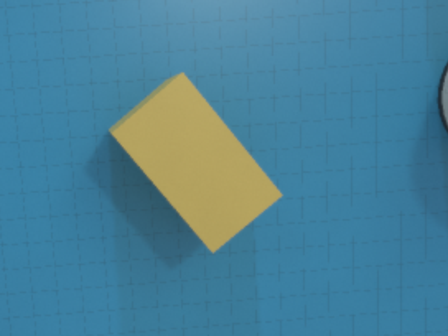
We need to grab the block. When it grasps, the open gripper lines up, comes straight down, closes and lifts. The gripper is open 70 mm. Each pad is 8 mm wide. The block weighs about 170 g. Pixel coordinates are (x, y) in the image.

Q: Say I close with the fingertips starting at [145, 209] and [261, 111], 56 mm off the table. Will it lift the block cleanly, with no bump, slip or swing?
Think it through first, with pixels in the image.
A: Way in: clear.
The fingers overlap it by 5 mm from their tips.
Width at the pads: 41 mm
Once gripped, the pads press on it head-on.
Weight: about 170 g
Center of mass: [188, 159], 1 mm horizontally from the middle of where it's gripped
The pads can hold that.
Answer: Yes.
